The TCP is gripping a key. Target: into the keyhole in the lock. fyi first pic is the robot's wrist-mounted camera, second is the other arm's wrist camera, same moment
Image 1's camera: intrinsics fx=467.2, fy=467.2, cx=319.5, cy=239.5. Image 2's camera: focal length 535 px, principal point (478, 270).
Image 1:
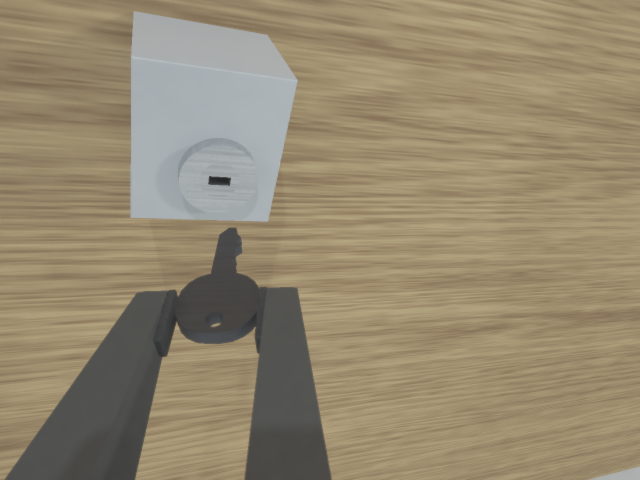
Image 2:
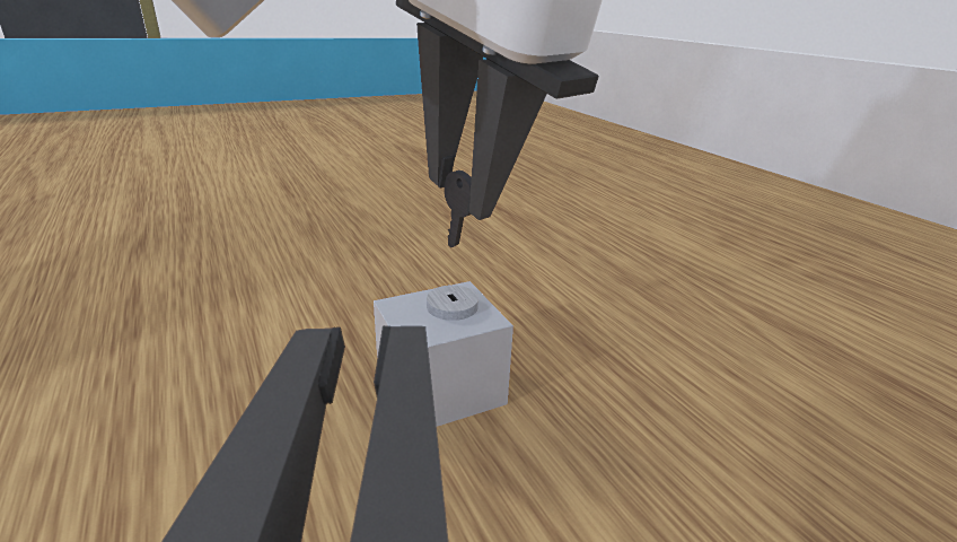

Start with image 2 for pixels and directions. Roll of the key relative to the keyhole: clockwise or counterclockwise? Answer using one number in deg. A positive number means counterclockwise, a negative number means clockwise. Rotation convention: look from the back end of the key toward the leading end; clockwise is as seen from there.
14
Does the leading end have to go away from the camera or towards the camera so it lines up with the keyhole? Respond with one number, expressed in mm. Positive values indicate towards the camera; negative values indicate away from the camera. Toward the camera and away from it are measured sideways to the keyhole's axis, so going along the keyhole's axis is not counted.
0.2
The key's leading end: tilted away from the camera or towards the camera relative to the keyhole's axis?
away
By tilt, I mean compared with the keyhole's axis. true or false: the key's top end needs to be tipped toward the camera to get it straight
false
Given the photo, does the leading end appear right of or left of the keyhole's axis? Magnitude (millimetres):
0.7 mm left
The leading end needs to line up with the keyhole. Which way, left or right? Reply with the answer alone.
right
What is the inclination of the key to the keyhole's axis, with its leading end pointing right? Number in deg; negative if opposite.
-8
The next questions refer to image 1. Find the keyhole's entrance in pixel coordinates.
(219, 180)
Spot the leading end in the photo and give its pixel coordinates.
(233, 231)
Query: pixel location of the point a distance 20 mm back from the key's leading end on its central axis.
(223, 282)
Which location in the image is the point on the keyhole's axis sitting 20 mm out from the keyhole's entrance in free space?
(228, 218)
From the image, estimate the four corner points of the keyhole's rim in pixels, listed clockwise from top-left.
(208, 176), (231, 177), (229, 185), (207, 184)
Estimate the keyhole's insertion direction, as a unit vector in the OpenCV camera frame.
[-0.28, -0.62, 0.74]
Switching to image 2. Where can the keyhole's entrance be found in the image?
(452, 297)
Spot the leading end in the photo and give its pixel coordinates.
(451, 246)
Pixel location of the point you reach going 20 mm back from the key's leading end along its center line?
(458, 209)
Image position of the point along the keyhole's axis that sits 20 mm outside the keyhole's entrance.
(453, 259)
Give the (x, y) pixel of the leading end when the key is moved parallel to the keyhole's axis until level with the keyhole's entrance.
(451, 297)
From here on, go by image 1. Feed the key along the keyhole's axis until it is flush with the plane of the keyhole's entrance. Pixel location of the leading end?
(221, 179)
